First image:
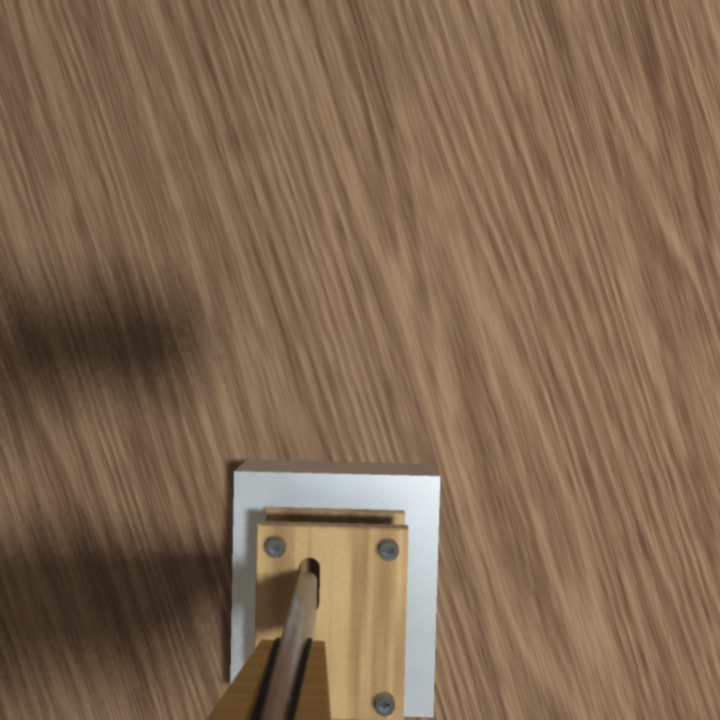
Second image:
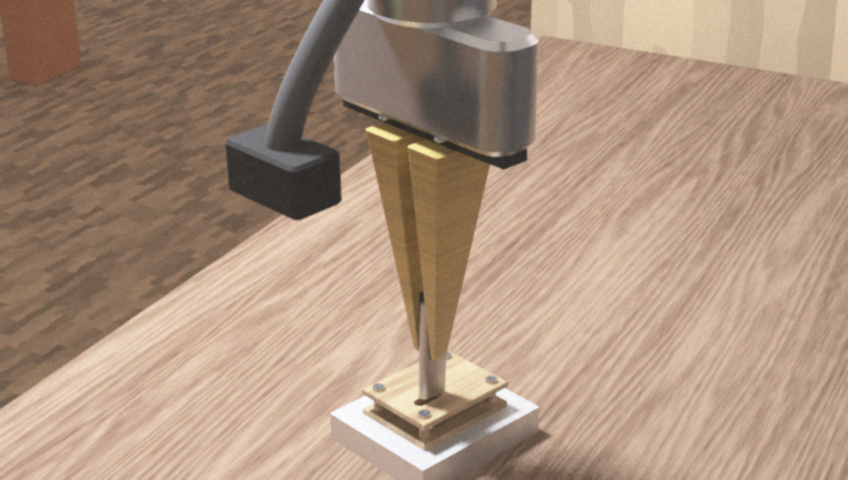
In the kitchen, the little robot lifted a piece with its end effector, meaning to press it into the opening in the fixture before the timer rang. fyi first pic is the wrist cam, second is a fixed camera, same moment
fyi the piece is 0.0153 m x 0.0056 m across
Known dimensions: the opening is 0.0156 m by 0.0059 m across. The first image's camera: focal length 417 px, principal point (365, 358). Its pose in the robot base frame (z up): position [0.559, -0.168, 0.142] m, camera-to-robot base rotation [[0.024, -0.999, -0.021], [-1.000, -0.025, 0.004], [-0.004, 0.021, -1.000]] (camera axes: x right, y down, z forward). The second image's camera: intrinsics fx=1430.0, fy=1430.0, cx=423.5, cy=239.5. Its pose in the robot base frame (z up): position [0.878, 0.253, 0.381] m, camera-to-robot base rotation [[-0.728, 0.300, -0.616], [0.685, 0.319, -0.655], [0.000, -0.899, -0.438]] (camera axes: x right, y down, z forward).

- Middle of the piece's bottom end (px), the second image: (431, 394)
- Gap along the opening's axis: 1 mm

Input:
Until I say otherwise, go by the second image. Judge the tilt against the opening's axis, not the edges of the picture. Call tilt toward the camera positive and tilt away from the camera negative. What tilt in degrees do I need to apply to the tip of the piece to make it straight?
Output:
-2°

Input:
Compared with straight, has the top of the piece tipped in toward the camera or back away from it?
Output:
It has tipped 2 degrees back away from the camera.
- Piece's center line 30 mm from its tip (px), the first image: (286, 689)
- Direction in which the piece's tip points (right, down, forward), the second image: [-0.02, 0.91, 0.41]
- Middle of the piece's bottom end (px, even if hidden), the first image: (307, 596)

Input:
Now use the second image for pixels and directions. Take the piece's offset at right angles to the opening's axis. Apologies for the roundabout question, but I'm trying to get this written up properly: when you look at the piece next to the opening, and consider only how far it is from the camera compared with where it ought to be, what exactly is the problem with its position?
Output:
It's too far from the camera
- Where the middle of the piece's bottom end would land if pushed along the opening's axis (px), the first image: (307, 593)
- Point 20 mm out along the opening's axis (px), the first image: (296, 634)
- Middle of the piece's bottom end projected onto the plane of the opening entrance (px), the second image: (431, 397)
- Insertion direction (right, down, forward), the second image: [0.00, 0.90, 0.44]
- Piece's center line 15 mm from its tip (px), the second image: (432, 366)
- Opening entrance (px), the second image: (427, 398)
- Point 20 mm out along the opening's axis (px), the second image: (427, 361)
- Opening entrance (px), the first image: (309, 585)
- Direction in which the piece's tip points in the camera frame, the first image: [0.00, -0.06, 1.00]
